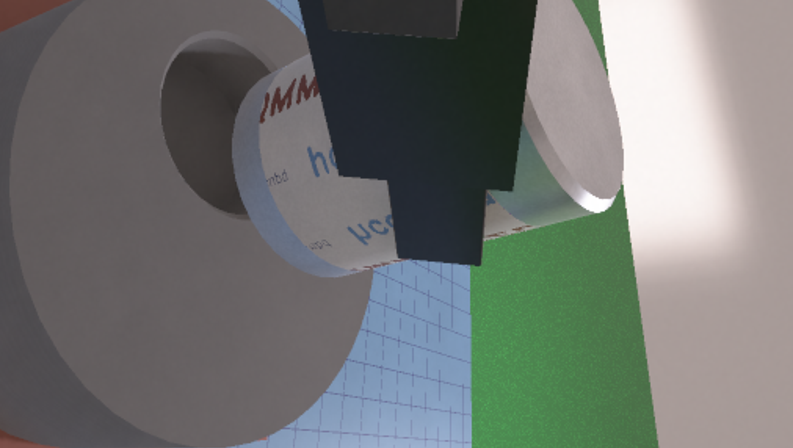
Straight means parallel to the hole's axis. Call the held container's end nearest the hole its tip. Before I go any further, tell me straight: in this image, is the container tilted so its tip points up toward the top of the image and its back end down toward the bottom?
No
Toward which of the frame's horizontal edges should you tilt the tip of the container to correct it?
Toward the top edge
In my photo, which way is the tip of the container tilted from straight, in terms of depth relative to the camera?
Away from the camera
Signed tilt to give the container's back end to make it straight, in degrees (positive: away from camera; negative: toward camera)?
+6°
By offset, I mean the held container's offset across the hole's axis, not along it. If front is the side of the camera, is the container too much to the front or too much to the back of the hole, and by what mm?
Too much to the front, 21 mm.
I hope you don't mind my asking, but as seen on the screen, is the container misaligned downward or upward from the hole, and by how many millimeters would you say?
Downward, 19 mm
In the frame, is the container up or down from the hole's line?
It's down from the line in the frame.
